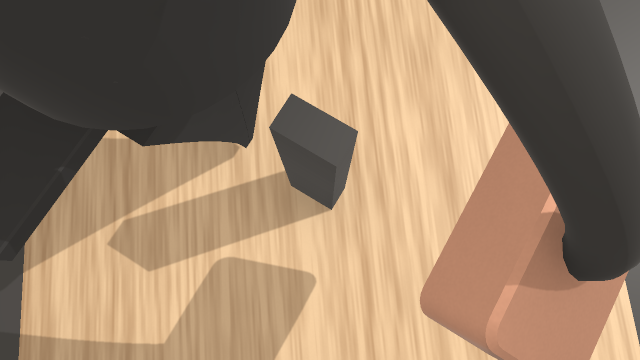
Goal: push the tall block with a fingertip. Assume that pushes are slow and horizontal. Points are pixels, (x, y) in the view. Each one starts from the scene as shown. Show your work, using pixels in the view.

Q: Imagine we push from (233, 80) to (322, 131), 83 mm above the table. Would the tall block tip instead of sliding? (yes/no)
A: Center of mass: (316, 165)
The push is 83 mm up, and the edge of the base is 12 mm past the center of mass.
Tipping takes table friction over about 0.1, and most tables have more.
Answer: yes

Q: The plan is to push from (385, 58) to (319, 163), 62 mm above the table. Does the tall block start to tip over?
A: Center of mass: (316, 165)
The push is 62 mm up, and the edge of the base is 7 mm past the center of mass.
Tipping takes table friction over about 0.1, and most tables have more.
Answer: Yes
